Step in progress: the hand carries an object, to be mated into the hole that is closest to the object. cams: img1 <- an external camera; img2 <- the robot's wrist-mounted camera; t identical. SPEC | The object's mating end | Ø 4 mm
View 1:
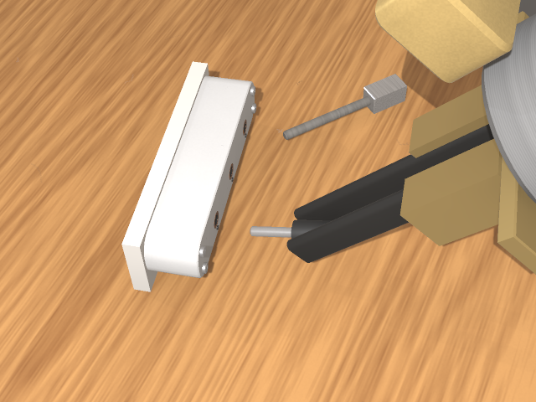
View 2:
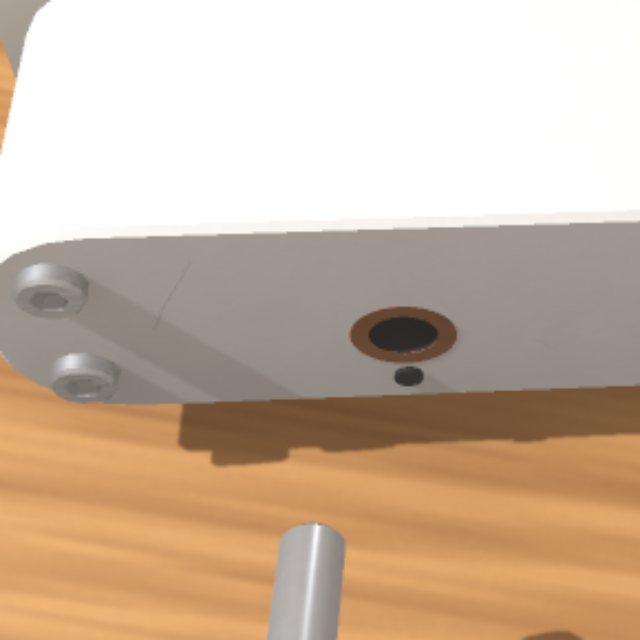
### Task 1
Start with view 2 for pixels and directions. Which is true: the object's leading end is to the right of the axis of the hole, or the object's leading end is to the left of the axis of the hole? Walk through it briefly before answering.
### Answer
Tip at [313, 536], hole at [403, 334]
Gap along the axis ≈ 15.6 mm
Pushed straight in, it lands at [328, 318]
Its miss has a component of 76.0 px to the left
Scale that way ≈ 15.1 px/mm
Offset = 76.0 / 15.1 = 5.0 mm
Final answer: left
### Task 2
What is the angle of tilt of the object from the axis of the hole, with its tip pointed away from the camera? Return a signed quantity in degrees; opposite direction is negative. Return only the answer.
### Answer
12
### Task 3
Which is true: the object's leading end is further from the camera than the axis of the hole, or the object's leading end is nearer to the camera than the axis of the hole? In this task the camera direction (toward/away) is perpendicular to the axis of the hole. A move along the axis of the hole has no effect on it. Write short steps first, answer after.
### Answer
View 2: tip at [313, 536], hole at [403, 334]
View 1: tip at [251, 231], hole at [216, 219]
Let g be the gap along the axis, d the offset away from view 2's camera, and s the offset to the right in view 2
s ≈ -5.0 mm
In view 2 it looks 12.2 mm out along the axis: 0.85 g + 0.52 d + 0.01 s = 12.2
In view 1 it looks 2.4 mm across the axis (down is positive): 0.68 d - 0.73 s = 2.4
Solving: g = 15.5 mm, d = -1.8 mm
Final answer: nearer
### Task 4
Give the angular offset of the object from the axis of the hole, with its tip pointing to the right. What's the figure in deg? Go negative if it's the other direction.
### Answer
2
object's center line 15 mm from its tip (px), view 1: [287, 232]
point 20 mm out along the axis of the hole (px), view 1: [264, 227]
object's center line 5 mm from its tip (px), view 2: [305, 606]
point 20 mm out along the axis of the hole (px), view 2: [393, 618]
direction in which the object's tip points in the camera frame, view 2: [-0.08, -0.61, 0.79]
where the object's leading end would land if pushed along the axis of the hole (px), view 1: [212, 225]
